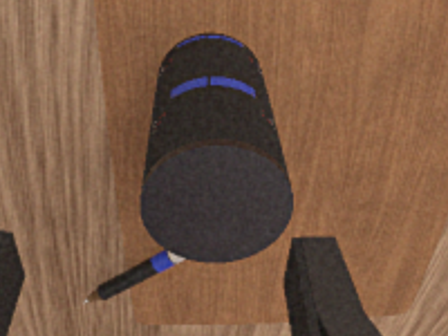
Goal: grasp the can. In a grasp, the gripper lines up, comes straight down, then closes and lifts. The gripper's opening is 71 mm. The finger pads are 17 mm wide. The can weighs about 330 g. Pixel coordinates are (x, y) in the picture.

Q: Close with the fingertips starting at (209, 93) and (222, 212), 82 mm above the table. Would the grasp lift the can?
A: Yes
